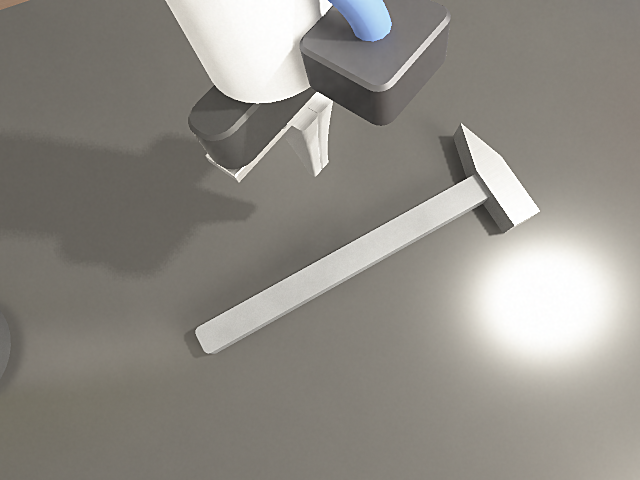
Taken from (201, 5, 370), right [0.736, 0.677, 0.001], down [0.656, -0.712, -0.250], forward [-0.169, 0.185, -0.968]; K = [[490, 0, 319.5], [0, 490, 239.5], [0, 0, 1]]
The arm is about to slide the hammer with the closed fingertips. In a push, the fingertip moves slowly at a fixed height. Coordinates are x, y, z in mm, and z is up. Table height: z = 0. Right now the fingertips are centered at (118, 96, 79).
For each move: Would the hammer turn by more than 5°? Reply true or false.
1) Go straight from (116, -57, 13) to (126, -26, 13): false
